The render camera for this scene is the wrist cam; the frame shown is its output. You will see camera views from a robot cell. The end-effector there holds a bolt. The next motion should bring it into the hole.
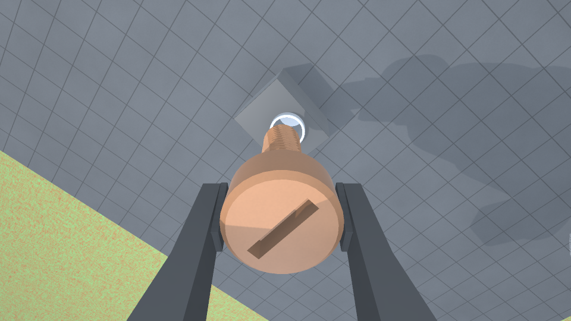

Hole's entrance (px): (287, 132)
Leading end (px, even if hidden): (281, 140)
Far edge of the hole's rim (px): (283, 145)
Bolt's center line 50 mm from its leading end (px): (281, 182)
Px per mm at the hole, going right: 1.5
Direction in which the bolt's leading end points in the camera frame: [0.00, -0.39, 0.92]
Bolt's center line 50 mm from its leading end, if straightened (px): (269, 185)
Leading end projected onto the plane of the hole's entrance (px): (287, 121)
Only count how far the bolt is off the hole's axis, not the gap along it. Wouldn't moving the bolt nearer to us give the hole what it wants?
No
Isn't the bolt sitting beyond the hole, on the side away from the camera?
No
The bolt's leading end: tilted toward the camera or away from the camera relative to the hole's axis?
Away
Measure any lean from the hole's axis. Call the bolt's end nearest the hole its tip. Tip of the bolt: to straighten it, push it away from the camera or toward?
Toward
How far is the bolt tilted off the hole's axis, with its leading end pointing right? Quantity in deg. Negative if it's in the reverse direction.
-5
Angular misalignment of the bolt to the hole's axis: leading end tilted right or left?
Left
